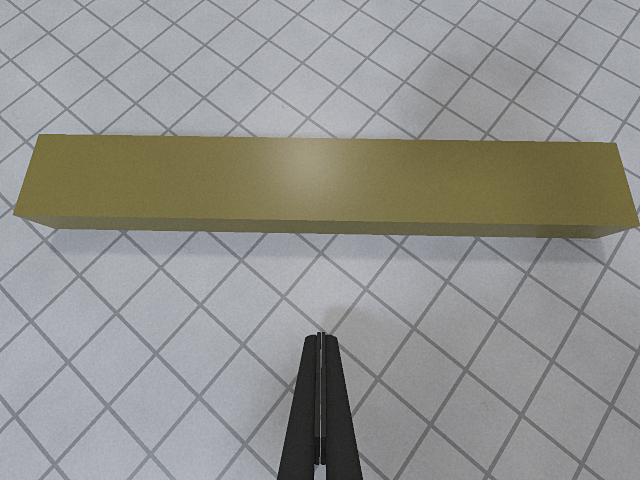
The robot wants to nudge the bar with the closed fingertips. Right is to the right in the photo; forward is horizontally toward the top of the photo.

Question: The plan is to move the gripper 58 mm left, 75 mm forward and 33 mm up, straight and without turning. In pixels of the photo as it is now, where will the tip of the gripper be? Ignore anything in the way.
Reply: (100, 55)

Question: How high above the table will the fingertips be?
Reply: 40 mm

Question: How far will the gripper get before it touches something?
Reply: All the way

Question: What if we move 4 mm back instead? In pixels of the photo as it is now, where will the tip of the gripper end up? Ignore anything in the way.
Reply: (321, 358)

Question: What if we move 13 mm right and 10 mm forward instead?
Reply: (360, 313)

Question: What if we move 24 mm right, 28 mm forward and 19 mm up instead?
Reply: (411, 240)
